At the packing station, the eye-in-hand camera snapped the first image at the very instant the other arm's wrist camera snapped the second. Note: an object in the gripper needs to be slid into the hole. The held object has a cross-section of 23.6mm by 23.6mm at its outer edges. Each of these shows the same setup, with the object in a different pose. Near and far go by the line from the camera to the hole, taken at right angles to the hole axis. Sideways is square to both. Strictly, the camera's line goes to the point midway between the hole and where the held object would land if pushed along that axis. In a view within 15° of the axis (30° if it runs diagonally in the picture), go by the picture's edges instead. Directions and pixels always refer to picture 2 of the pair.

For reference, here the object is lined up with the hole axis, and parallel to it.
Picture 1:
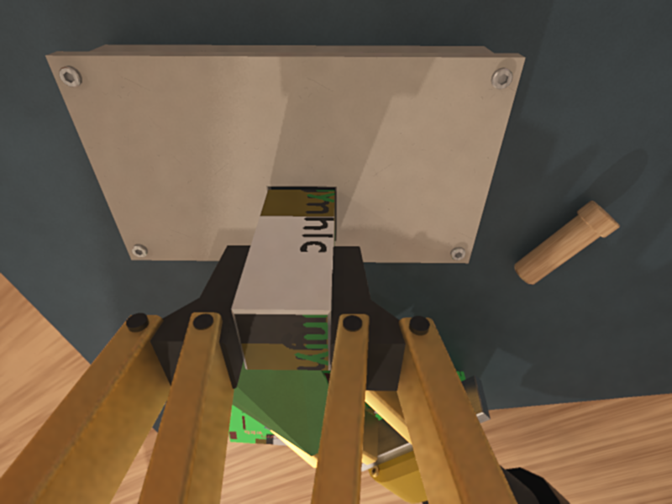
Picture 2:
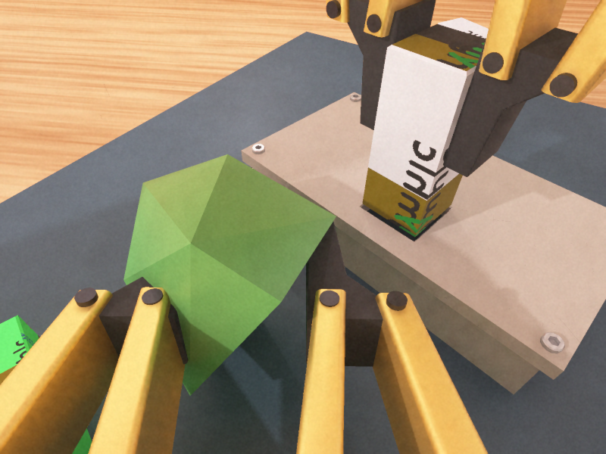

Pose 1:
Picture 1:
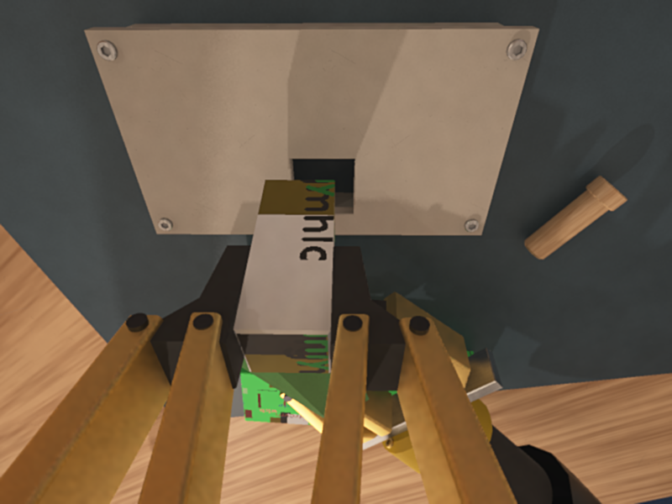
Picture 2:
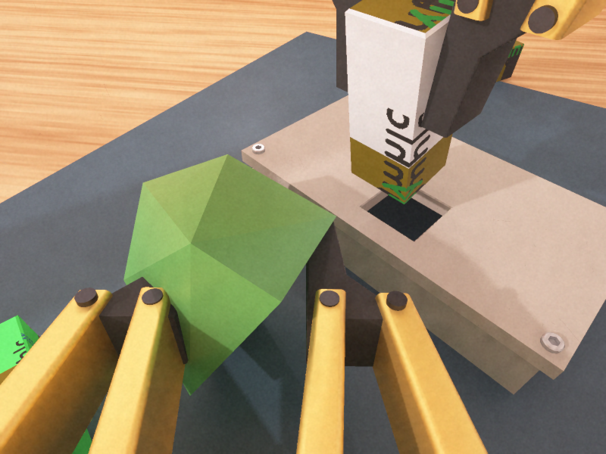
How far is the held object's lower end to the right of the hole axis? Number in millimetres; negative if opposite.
-6

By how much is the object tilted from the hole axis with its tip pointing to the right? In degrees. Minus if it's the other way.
5

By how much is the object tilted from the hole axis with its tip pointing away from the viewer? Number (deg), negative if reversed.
9

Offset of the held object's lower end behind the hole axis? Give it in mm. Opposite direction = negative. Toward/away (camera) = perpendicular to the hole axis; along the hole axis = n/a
4

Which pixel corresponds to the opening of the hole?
[405, 207]

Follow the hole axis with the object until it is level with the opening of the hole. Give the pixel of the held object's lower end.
[391, 197]
